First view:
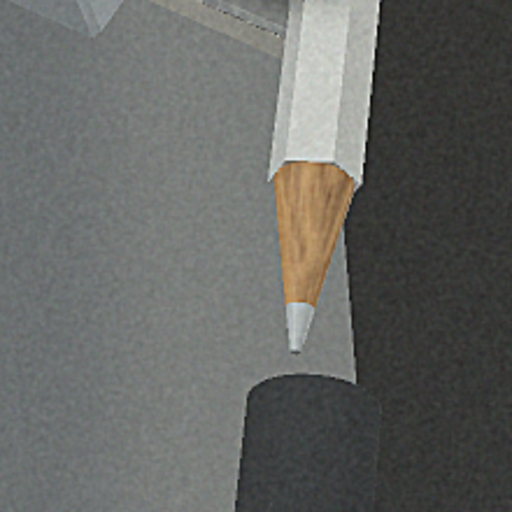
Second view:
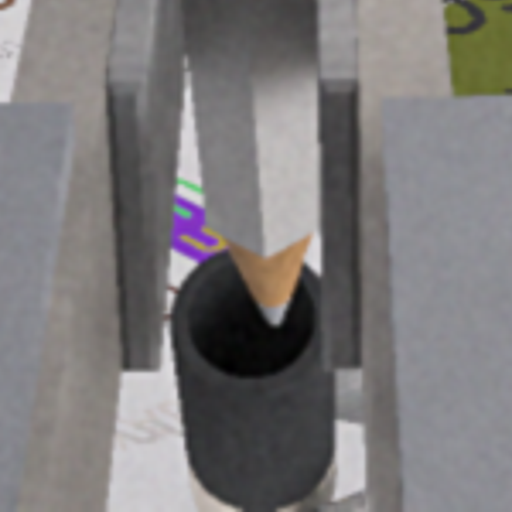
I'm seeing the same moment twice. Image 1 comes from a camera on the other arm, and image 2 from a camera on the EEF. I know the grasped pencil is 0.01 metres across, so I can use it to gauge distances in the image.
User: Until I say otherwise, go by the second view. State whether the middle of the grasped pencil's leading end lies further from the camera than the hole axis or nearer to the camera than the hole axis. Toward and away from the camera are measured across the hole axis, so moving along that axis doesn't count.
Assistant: nearer
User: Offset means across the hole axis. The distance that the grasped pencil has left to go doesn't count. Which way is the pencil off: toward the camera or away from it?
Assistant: Toward the camera, 2.2 mm.
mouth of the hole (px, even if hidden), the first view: (314, 400)
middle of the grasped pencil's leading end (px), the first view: (295, 352)
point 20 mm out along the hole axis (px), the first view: (331, 224)
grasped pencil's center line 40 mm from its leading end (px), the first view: (332, 20)
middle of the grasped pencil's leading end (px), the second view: (274, 318)
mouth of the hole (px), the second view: (251, 318)
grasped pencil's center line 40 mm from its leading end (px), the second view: (254, 43)
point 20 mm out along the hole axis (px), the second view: (242, 198)
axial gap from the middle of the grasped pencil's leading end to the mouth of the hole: 4.3 mm
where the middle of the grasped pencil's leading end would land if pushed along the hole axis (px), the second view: (275, 342)
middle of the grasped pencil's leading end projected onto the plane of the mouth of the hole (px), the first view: (291, 391)
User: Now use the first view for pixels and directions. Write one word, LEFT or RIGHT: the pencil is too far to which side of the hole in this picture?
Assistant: LEFT
